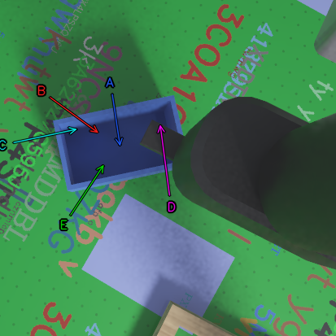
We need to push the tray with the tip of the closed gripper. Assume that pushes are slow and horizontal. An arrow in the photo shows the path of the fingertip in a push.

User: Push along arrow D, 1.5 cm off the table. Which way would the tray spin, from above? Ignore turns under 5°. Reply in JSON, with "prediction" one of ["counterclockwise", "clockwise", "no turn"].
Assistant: {"prediction": "counterclockwise"}
